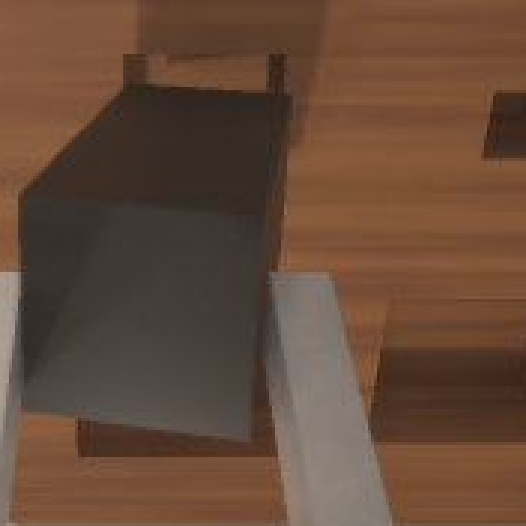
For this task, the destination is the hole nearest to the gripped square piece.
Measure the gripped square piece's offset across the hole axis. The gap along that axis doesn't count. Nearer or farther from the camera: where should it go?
nearer
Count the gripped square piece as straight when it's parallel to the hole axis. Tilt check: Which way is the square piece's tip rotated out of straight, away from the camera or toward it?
The tip is rotated 15.1° away from the camera.
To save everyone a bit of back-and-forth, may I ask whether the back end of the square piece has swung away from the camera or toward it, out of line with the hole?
Toward
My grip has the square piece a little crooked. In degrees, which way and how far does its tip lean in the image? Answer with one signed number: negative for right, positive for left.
-9.6°
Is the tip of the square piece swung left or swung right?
It's swung right.
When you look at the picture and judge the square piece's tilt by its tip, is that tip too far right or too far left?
The tip is too far right.
